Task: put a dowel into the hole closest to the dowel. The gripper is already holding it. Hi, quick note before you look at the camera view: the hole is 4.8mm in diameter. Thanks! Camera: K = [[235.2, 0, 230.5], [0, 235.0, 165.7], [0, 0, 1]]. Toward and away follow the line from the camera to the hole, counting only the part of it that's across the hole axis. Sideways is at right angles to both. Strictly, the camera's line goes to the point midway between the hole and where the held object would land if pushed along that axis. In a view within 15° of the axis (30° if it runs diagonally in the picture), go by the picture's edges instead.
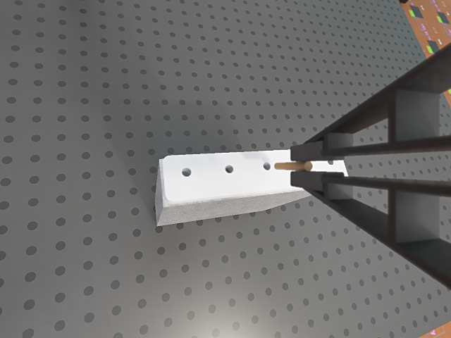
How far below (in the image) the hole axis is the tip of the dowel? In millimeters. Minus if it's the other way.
3.1

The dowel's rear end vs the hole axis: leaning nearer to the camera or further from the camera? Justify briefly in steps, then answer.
Leading end at (277, 166)
20 mm back along its center line: (296, 166)
If it were straight, that would be at (298, 153)
The difference has a component of 7.1 px nearer to the camera
At about 1.7 px/mm, that's 7.1 / 1.7 = 4.2 mm
Its rear end leans asin(4.2 / 20) = 12° that way, so its leading end points further from the camera
Answer: nearer
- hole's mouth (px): (267, 166)
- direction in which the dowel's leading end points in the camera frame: [-0.26, 0.00, 0.97]
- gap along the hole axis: 6.9 mm
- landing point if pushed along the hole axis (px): (271, 169)
